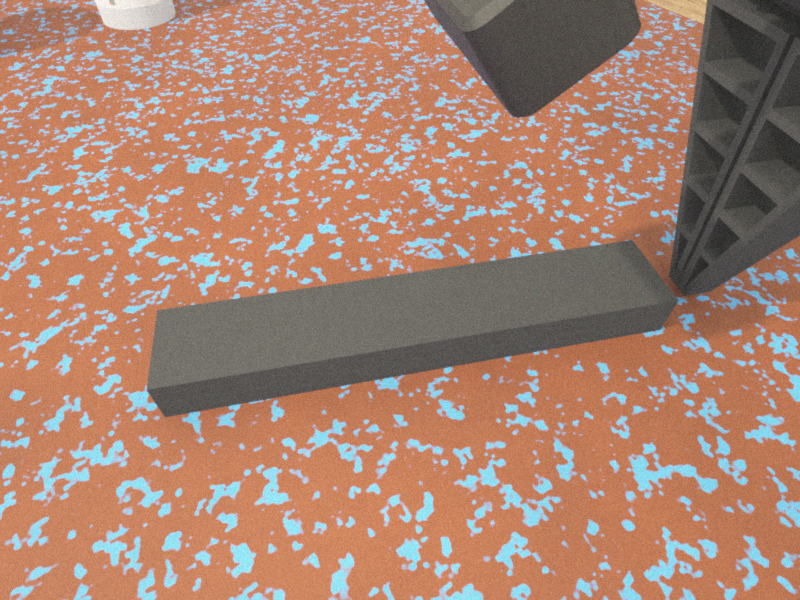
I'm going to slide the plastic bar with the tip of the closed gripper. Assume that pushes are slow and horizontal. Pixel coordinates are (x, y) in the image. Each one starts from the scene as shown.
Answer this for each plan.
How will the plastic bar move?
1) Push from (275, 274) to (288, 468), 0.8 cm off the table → It slides, and turns counterclockwise by about 40° (seen from above).
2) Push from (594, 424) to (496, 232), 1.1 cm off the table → It slides, and turns counterclockwise by about 35° (seen from above).
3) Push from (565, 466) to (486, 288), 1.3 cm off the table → It slides, and turns counterclockwise by about 20° (seen from above).
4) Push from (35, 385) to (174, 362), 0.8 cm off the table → It slides along with almost no turn.
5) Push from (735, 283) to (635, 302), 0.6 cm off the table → It slides along with almost no turn.
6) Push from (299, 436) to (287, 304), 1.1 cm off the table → It slides, and turns clockwise by about 25° (seen from above).
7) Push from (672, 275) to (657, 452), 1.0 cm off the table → It slides, and turns clockwise by about 25° (seen from above).
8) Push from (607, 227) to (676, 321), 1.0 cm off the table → It slides, and turns clockwise by about 20° (seen from above).
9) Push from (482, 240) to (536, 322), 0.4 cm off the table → It slides, and turns clockwise by about 20° (seen from above).
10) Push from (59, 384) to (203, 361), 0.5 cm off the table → It slides along with almost no turn.
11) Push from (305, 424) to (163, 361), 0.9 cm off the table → It slides, and turns clockwise by about 10° (seen from above).
